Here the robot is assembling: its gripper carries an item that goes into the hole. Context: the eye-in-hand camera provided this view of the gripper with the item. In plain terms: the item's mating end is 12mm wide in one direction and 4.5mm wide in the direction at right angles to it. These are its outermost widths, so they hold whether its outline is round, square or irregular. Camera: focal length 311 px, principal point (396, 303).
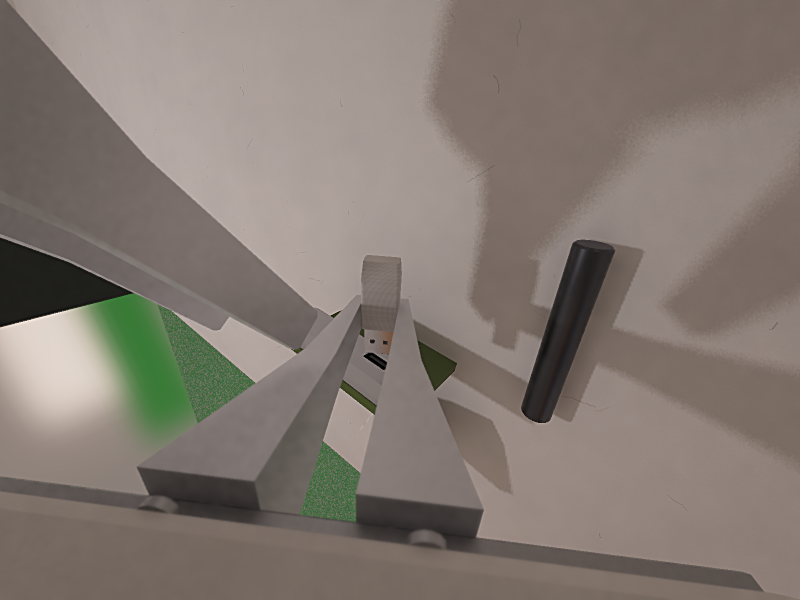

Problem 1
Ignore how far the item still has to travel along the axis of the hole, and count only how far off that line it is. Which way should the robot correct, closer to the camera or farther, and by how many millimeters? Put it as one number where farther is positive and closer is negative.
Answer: +6 mm

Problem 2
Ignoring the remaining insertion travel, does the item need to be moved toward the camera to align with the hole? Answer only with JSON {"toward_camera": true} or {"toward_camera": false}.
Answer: {"toward_camera": false}

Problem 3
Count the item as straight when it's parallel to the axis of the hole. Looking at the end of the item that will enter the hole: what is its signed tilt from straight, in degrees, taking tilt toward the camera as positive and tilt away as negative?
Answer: 6°

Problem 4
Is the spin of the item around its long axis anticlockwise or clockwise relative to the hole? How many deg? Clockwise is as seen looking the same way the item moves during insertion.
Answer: 33 deg anticlockwise

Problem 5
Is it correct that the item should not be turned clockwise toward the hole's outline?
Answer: No

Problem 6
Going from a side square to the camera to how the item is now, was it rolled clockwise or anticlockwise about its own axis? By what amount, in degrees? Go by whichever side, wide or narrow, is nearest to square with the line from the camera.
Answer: 7 deg clockwise

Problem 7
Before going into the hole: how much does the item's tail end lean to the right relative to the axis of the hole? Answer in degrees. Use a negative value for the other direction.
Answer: -5

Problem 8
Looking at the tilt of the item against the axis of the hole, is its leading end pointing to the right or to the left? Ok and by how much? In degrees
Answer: 5 deg right

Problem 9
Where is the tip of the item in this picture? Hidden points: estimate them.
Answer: (379, 350)

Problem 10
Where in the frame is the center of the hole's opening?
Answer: (376, 360)

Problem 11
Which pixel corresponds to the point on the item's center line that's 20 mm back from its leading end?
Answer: (380, 308)

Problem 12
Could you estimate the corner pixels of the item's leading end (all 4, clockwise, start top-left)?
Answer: (366, 346), (393, 349), (392, 355), (364, 352)

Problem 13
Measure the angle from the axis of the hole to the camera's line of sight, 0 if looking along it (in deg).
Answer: 48

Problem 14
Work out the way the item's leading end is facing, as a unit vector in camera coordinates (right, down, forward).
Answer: [-0.06, 0.90, 0.43]

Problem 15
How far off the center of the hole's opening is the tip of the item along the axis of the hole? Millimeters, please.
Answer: 11 mm

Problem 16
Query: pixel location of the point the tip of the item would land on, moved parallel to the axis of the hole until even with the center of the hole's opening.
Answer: (376, 369)
